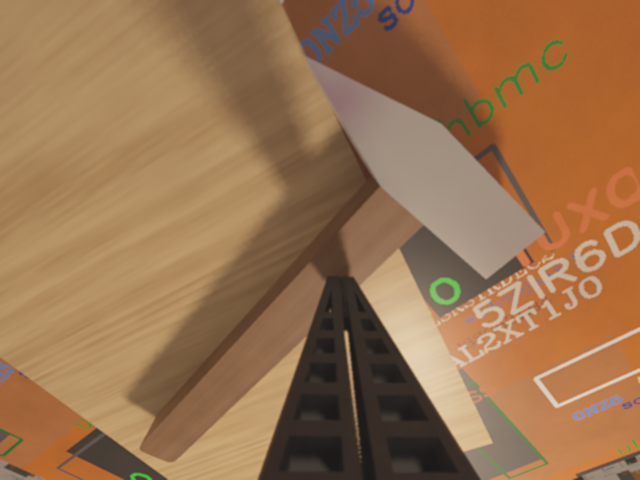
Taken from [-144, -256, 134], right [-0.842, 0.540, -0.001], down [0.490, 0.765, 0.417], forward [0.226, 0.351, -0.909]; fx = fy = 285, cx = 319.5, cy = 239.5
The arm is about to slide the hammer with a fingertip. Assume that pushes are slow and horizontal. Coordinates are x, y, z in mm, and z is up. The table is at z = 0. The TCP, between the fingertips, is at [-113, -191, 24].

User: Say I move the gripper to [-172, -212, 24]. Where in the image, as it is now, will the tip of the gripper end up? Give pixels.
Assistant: [442, 173]

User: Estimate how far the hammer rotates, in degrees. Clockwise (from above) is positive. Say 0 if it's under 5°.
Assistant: 0

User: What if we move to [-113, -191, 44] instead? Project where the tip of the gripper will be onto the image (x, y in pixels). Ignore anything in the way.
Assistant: [343, 310]

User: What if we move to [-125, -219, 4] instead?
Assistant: [327, 206]
